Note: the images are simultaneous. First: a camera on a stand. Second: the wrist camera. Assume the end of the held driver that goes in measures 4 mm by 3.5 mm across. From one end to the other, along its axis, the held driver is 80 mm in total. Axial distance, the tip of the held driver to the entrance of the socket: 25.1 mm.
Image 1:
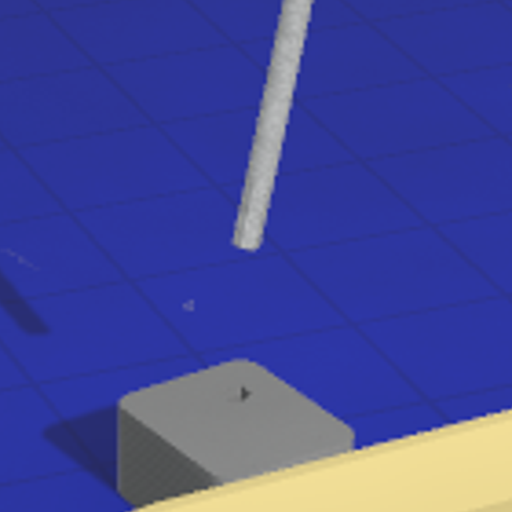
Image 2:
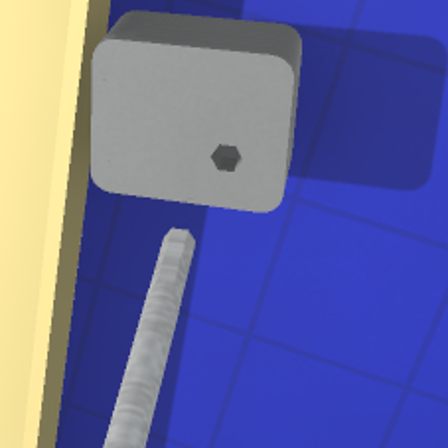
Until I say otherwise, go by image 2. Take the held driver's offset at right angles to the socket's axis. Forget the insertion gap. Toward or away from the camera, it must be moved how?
Toward the camera

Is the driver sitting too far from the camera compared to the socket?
Yes

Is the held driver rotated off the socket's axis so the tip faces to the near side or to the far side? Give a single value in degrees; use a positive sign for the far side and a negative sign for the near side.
-13.4

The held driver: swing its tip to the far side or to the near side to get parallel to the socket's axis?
far side

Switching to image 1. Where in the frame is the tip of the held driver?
(245, 246)

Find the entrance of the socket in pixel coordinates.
(235, 393)

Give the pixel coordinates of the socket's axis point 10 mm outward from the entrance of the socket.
(235, 333)

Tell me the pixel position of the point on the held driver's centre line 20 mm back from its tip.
(273, 116)

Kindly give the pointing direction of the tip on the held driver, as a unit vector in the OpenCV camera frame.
[-0.18, 0.96, 0.21]

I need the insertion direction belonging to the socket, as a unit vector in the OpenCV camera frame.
[0.03, 0.94, 0.33]

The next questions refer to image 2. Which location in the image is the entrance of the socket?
(226, 158)

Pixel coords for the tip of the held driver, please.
(180, 238)

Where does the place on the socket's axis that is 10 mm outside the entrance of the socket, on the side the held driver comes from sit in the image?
(216, 187)

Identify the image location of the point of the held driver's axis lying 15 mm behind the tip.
(156, 327)

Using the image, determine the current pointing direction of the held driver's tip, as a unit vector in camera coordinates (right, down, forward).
[0.25, -0.57, 0.78]

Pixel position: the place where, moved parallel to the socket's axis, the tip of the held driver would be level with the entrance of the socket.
(211, 156)

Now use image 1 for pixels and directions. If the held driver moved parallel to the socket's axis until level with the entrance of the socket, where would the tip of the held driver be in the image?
(244, 399)

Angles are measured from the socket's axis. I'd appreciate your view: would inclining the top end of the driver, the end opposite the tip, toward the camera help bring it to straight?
Yes

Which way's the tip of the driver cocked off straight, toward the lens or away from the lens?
Toward

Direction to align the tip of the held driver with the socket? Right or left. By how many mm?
1 mm left

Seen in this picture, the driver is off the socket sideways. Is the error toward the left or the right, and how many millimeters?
Toward the right, 1 mm
